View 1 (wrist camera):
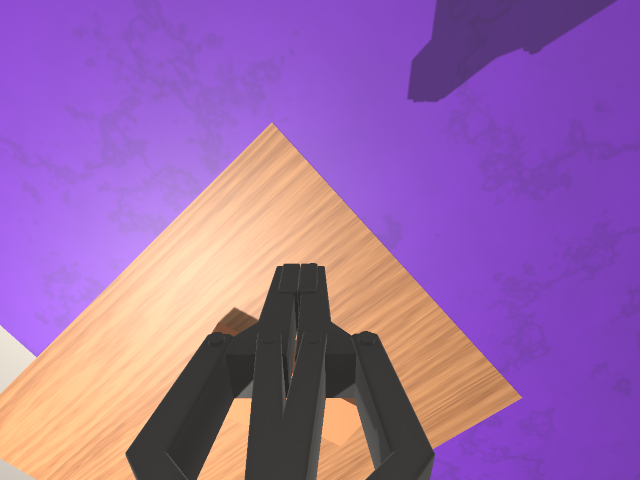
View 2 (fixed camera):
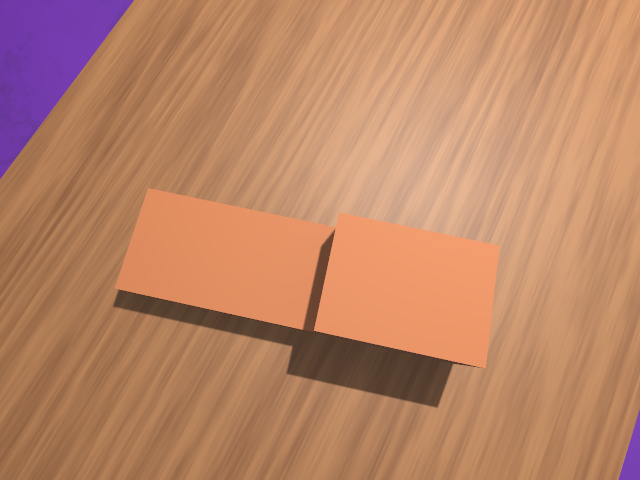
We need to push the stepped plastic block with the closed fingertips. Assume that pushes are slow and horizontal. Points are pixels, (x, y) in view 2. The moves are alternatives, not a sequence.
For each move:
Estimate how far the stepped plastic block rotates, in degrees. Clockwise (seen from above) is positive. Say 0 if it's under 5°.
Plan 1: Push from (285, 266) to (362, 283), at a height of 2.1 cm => 0
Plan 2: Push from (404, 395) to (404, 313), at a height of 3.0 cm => -16
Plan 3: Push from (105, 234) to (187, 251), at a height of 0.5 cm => 0
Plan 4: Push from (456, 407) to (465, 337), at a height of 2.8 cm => -14
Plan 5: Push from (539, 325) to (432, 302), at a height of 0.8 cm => 0
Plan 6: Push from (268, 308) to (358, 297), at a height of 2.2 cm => -13
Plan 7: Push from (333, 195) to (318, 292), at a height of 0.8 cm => -29
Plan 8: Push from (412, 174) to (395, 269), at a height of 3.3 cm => 17
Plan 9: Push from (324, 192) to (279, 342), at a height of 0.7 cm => -50
